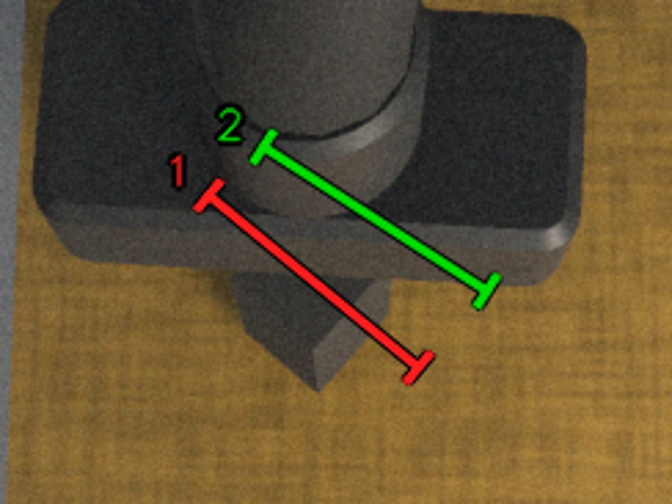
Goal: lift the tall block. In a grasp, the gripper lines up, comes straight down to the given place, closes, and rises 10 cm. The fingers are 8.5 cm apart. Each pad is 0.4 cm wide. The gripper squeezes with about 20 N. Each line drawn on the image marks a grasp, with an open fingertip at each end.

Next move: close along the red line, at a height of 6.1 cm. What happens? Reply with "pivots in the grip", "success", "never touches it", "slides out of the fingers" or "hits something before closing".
success
